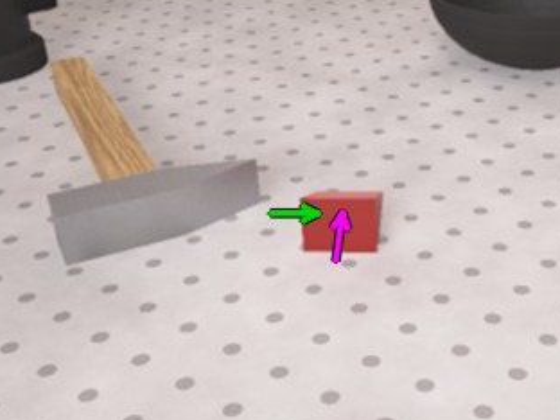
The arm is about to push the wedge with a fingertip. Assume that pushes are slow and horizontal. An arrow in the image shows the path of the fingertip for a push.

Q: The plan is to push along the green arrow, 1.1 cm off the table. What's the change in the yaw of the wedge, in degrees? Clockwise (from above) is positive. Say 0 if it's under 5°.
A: 0

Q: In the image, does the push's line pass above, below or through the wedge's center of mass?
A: Through it

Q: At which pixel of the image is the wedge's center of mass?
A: (343, 213)

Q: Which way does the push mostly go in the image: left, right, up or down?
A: right

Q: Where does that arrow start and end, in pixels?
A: From (271, 213) to (317, 213)
